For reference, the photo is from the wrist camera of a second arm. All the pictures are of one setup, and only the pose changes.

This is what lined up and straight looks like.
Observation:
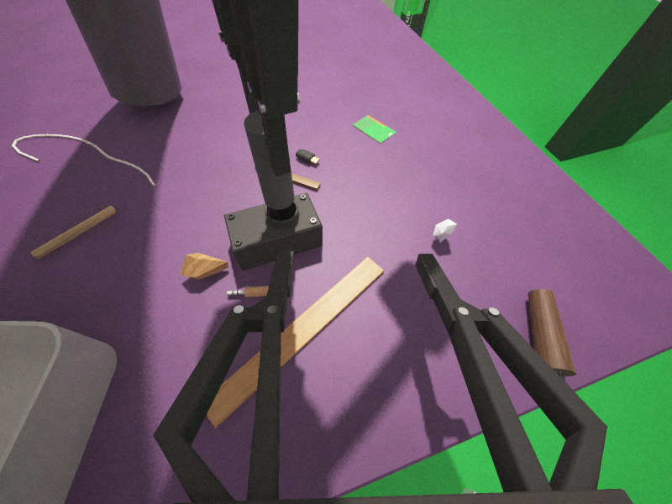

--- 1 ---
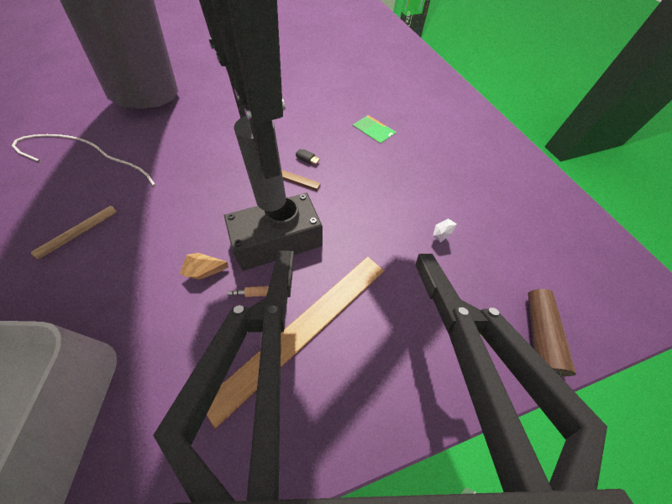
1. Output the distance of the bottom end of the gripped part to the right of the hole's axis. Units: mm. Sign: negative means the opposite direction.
-6.0
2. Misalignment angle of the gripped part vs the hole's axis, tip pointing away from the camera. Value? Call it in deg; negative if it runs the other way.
0
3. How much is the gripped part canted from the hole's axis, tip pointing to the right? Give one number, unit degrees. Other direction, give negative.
0

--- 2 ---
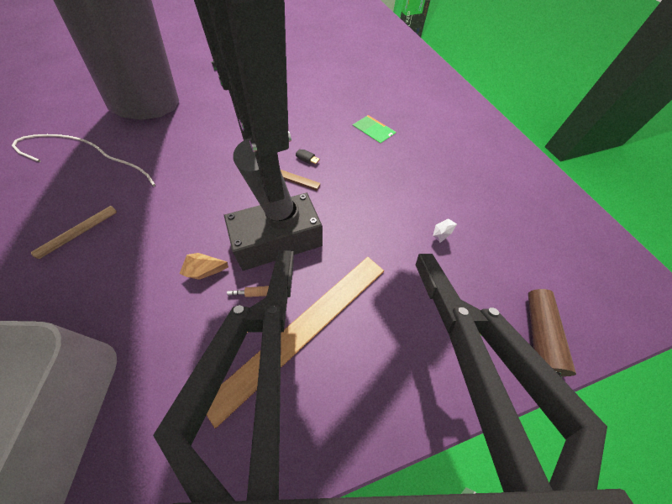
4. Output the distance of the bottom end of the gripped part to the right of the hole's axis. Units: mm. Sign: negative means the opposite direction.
-1.7
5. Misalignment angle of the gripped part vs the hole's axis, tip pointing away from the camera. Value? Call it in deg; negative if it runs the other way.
11
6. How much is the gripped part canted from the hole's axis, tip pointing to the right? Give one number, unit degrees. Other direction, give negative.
7

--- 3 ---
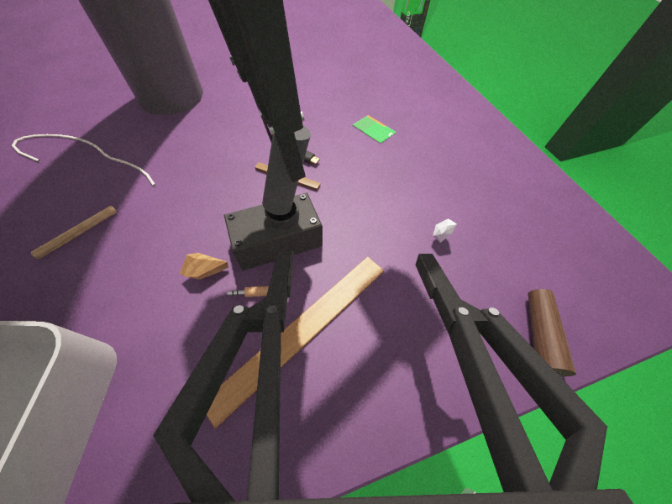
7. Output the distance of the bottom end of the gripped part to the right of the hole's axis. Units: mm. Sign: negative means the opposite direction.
-2.7
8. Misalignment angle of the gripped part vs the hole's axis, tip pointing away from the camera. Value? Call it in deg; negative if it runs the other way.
-5
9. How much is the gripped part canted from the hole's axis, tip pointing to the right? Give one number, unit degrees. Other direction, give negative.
-18
